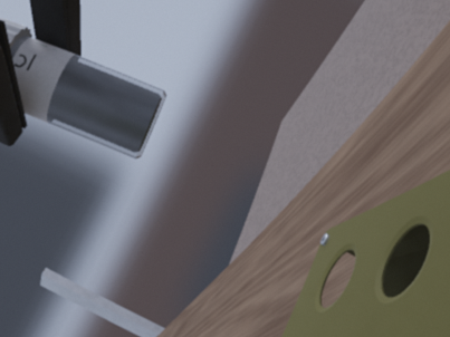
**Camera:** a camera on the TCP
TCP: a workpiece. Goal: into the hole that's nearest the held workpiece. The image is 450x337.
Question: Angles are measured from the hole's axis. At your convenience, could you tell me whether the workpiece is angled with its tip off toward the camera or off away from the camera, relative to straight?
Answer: Away

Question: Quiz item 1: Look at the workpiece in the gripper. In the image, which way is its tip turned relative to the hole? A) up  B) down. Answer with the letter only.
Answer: A

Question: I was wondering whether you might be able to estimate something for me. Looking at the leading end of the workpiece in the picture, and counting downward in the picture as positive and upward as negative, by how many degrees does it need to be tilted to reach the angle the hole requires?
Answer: +4°

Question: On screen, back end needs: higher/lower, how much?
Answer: Higher, 4°
